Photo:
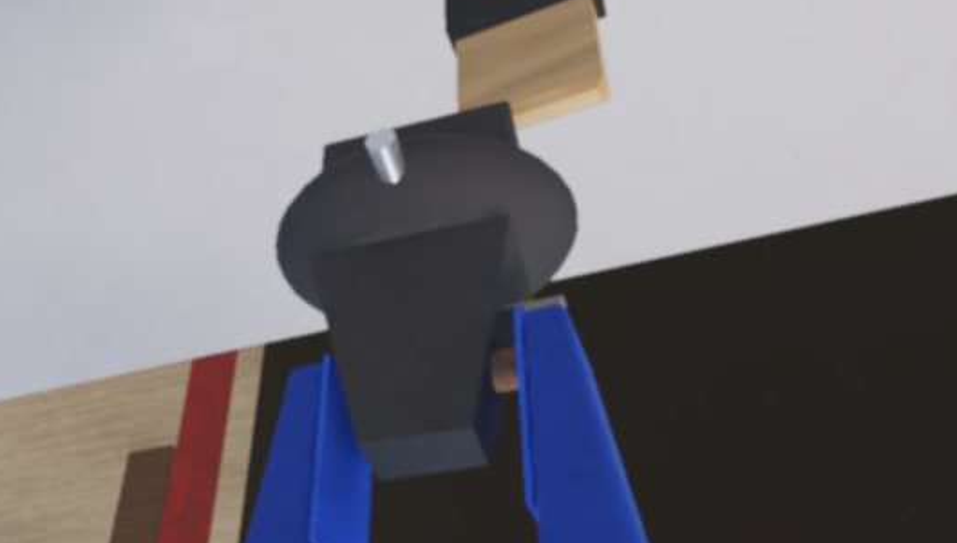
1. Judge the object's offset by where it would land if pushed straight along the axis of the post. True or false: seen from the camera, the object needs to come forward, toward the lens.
True

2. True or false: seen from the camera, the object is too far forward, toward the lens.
False

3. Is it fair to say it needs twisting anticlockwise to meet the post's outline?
Yes

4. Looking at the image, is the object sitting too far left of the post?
Yes

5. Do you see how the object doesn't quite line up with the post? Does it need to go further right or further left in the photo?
It needs to go further right.

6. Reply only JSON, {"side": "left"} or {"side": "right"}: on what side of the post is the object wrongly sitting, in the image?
{"side": "left"}

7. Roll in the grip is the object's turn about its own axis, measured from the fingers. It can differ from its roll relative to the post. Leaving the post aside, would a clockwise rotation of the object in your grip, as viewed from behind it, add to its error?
Yes
